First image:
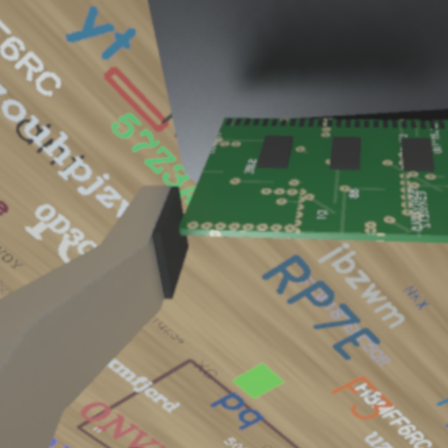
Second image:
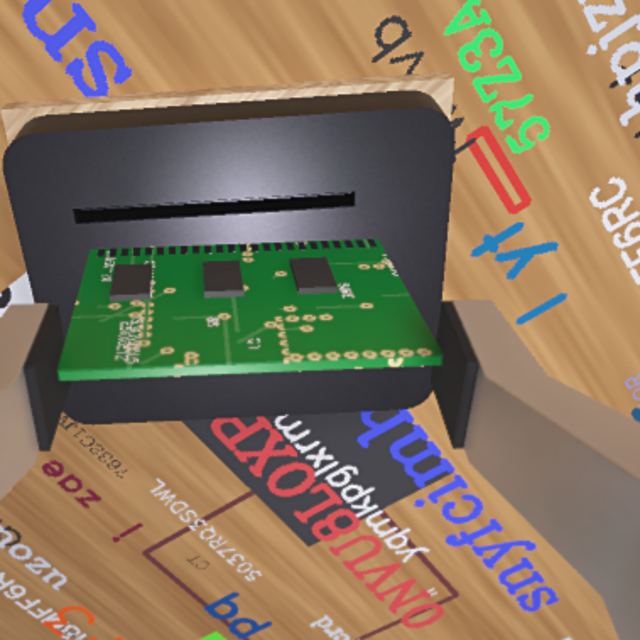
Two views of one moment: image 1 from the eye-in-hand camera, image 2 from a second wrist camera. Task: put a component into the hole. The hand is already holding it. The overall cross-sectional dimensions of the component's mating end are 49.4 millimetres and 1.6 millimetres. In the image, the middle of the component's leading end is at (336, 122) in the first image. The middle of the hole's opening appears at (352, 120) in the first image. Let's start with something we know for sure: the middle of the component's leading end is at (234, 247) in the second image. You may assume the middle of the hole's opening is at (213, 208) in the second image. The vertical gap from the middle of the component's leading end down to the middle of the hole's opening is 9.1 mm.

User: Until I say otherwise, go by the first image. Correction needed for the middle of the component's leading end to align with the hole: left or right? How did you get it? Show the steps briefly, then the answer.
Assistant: Leading end at (336, 122), hole at (352, 120)
Gap along the axis ≈ 9.1 mm
Pushed straight in, it lands at (335, 106)
Its miss has a component of 15.6 px left
Scale that way ≈ 4.29 px/mm
Offset = 15.6 / 4.29 = 3.6 mm
Final answer: Right
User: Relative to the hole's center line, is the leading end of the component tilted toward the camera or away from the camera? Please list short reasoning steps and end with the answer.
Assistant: Leading end at (336, 122)
30 mm back along its center line: (328, 197)
If it were straight, that would be at (338, 189)
The difference has a component of 8.1 px away from the camera
At about 4.82 px/mm, that's 8.1 / 4.82 = 1.7 mm
Its back end leans asin(1.7 / 30) = 3° that way, so its leading end points toward the camera
Final answer: Toward
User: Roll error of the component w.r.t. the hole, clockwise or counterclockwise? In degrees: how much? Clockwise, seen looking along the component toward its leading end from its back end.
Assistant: Clockwise, 3 degrees
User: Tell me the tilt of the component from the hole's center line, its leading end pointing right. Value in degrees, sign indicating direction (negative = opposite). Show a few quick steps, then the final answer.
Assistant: Leading end at (336, 122)
30 mm back along its center line: (328, 197)
If it were straight, that would be at (338, 189)
The difference has a component of 11.4 px left
At about 5.53 px/mm, that's 11.4 / 5.53 = 2.1 mm
Its back end leans asin(2.1 / 30) = 4° that way, so its leading end points right
Final answer: 4
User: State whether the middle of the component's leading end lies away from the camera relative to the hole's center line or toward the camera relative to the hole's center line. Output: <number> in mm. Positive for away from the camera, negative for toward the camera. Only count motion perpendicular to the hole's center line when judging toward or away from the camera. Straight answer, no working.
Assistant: -3.9
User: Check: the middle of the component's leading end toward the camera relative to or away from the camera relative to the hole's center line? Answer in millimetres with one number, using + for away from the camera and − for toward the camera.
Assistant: -3.9
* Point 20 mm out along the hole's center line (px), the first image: (355, 158)
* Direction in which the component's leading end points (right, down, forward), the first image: [0.08, -0.61, 0.79]
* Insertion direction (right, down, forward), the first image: [0.01, -0.57, 0.82]
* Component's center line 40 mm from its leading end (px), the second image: (251, 361)
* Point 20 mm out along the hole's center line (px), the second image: (209, 256)
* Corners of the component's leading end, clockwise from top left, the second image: (93, 248), (374, 238), (373, 247), (94, 257)
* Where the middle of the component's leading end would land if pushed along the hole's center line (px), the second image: (235, 226)
